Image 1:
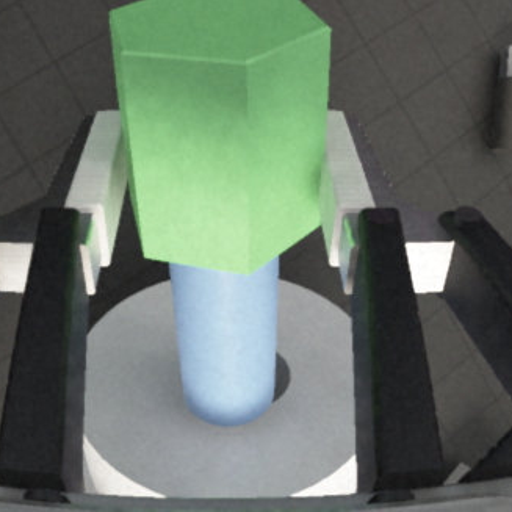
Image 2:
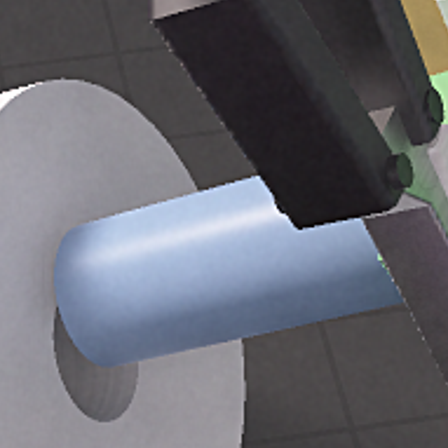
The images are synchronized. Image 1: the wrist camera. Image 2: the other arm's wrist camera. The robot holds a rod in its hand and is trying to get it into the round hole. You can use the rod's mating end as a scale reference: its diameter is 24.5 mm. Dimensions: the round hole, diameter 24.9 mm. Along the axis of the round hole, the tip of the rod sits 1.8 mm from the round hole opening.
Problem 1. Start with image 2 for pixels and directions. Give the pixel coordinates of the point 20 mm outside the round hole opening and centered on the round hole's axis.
(197, 331)
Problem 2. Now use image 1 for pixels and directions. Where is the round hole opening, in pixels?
(246, 374)
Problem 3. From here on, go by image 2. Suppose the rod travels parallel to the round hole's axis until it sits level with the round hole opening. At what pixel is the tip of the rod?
(88, 297)
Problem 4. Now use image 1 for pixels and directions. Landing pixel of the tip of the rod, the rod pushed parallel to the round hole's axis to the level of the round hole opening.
(228, 394)
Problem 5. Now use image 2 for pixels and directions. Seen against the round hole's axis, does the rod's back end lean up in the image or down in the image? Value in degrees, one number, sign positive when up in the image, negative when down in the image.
2.4
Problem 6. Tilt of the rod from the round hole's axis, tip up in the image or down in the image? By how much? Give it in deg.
Down, 2.4°
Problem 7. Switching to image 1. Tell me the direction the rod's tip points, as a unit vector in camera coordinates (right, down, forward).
[0.03, 0.86, 0.51]
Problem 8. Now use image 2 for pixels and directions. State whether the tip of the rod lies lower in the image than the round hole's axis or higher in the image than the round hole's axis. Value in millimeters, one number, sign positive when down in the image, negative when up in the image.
-9
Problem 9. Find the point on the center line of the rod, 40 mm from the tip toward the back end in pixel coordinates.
(306, 244)
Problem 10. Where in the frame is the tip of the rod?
(97, 296)
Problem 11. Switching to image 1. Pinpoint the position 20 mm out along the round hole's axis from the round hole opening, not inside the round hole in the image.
(248, 324)
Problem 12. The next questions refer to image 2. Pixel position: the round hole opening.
(97, 348)
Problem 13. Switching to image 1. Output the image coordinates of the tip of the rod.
(228, 390)
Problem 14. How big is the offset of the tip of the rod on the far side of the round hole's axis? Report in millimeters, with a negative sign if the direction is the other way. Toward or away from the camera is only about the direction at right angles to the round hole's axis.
-7
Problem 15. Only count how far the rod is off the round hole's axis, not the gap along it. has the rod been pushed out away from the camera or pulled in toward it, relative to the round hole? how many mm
pulled in toward the camera, 7 mm
